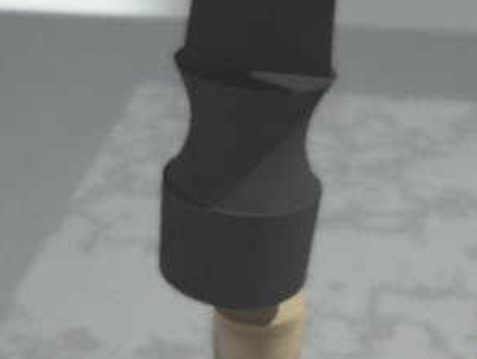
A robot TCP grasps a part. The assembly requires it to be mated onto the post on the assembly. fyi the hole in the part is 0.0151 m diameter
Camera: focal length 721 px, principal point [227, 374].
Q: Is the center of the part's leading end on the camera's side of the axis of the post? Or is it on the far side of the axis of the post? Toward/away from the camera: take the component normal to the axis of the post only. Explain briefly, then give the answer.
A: Leading end at [232, 268], post at [258, 299]
Gap along the axis ≈ 5.9 mm
Pushed straight on, it lands at [232, 301]
Its miss has a component of 2.9 px towards the camera
Scale that way ≈ 3.6 px/mm
Offset = 2.9 / 3.6 = 0.8 mm
Answer: Camera's side
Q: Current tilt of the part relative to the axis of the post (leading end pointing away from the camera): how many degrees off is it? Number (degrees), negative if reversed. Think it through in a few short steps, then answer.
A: Leading end at [232, 268]
30 mm back along its center line: [256, 57]
If it were straight, that would be at [233, 57]
The difference has a component of 0.5 px away from the camera
At about 2.41 px/mm, that's 0.5 / 2.41 = 0.2 mm
Its tail end leans asin(0.2 / 30) = 0° that way
Answer: 0
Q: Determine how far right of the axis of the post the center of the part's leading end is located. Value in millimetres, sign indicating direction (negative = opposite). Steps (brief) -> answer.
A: Leading end at [232, 268], post at [258, 299]
Gap along the axis ≈ 5.9 mm
Pushed straight on, it lands at [232, 301]
Its miss has a component of 26.4 px left
Scale that way ≈ 6.47 px/mm
Offset = 26.4 / 6.47 = 4.1 mm
Answer: -4.1
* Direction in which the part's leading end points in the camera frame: [-0.09, 0.77, 0.63]
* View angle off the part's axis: 59 degrees
